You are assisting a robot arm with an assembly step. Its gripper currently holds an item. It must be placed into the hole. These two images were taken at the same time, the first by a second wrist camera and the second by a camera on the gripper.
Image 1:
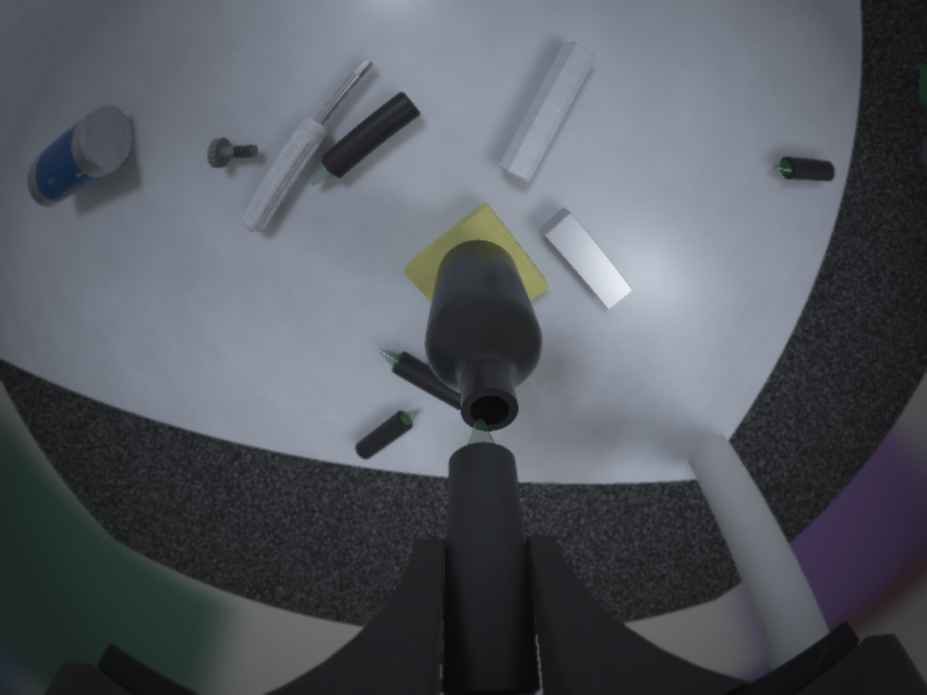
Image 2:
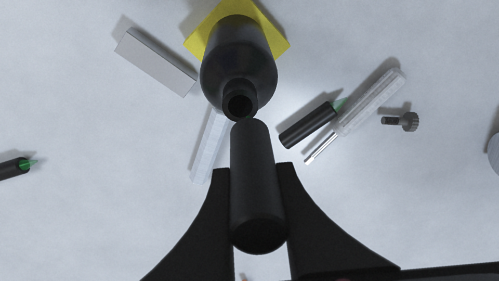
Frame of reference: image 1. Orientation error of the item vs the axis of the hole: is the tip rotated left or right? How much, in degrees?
0°
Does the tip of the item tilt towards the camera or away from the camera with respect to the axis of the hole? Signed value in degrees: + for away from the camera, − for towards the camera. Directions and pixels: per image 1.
0
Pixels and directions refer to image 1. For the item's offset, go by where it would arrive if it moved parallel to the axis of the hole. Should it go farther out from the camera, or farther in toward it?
Farther out from the camera, 2.9 mm.
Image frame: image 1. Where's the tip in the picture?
[479, 421]
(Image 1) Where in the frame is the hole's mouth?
[489, 410]
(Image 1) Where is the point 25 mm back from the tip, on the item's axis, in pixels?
[483, 492]
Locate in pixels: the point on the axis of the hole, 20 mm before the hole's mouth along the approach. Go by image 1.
[493, 460]
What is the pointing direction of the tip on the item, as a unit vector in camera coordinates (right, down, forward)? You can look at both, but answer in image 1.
[0.00, -0.53, 0.85]
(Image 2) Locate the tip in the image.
[248, 117]
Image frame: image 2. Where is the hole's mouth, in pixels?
[240, 106]
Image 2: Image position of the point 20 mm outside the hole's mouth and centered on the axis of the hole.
[241, 126]
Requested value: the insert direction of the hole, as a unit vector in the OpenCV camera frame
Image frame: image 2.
[-0.04, -0.52, 0.86]
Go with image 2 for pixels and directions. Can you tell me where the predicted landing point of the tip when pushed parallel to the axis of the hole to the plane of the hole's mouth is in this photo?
[247, 110]
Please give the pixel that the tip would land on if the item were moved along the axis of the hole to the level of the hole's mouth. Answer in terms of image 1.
[479, 404]
